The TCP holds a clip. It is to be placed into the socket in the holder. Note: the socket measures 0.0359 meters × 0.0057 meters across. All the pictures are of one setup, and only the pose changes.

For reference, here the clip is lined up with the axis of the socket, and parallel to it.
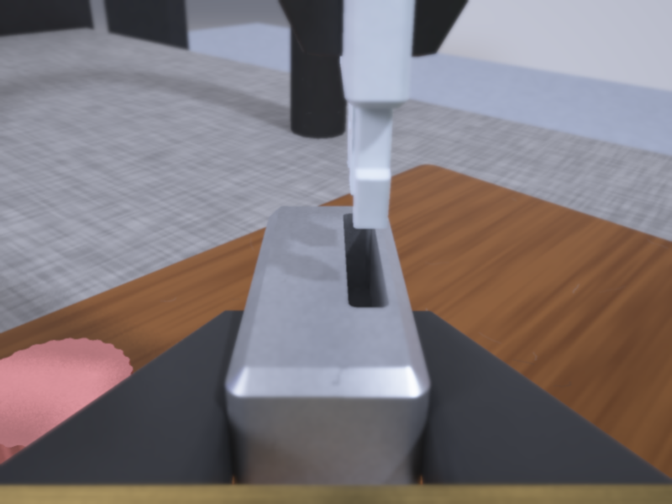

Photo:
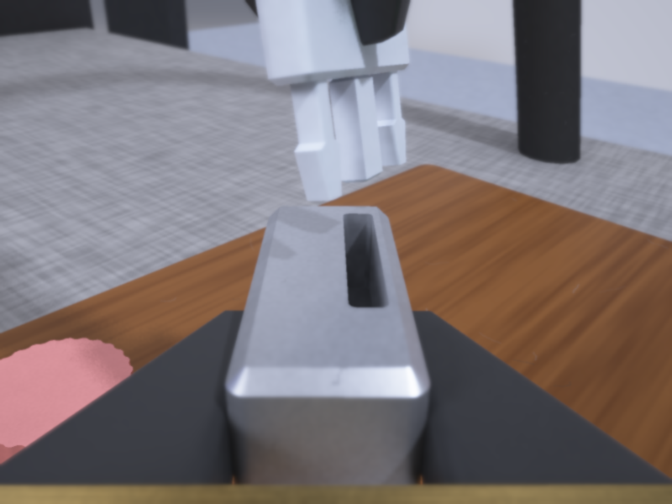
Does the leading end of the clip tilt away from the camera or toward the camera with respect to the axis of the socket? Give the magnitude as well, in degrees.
Toward, 8°
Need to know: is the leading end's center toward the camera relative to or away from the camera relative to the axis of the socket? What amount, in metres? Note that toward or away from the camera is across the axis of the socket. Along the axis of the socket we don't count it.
Away, 0.005 m
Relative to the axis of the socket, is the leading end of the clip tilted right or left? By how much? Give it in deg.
Right, 8°
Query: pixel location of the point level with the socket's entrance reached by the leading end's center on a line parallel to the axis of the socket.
[360, 239]

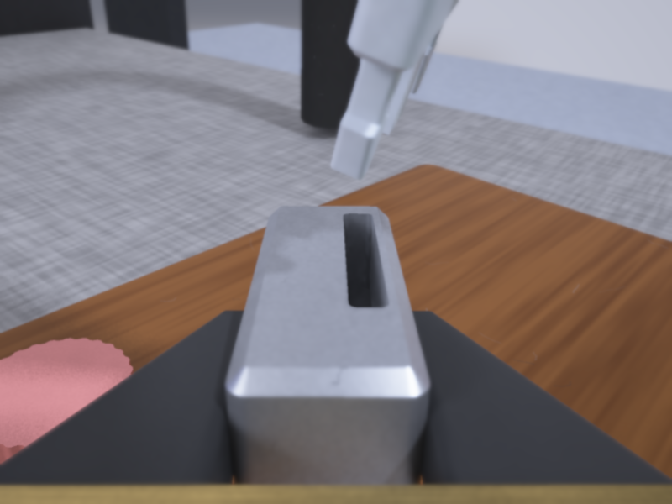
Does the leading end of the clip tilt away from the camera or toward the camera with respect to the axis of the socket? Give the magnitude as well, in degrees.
Away, 19°
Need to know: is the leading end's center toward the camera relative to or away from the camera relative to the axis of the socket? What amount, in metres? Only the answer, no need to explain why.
Toward, 0.002 m
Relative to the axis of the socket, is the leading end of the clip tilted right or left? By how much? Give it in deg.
Left, 15°
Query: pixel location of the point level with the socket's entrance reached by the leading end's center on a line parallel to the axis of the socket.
[374, 256]

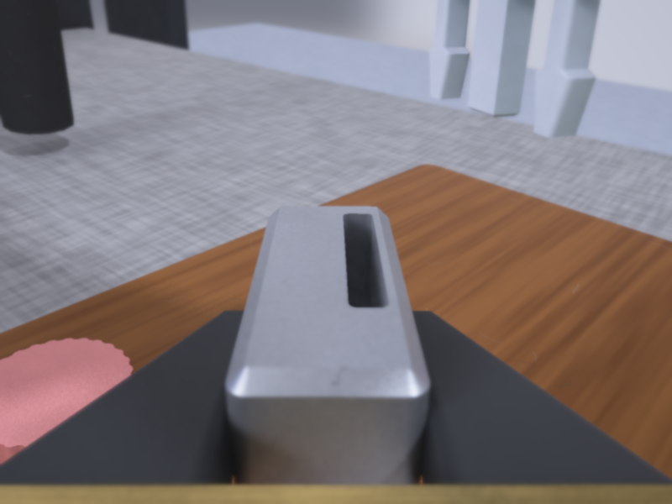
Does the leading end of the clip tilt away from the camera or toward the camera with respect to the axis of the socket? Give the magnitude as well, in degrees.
0°
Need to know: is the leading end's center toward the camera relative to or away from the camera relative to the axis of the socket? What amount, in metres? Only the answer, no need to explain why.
Away, 0.003 m
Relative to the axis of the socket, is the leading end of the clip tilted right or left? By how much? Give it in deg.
0°
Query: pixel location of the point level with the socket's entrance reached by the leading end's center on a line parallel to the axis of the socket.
[475, 253]

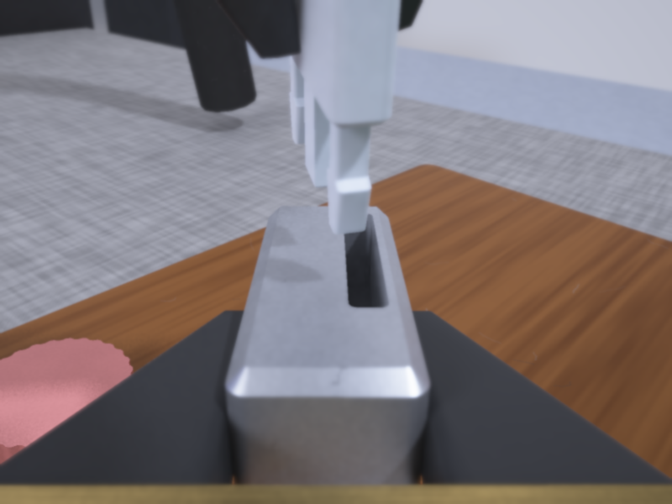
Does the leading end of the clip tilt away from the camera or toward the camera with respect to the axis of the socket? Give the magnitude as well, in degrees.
Away, 11°
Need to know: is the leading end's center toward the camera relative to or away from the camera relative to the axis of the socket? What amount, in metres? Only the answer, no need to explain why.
Toward, 0.001 m
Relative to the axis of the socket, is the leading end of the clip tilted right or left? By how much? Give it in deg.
Left, 1°
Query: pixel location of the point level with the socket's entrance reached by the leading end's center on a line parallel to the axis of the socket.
[324, 254]
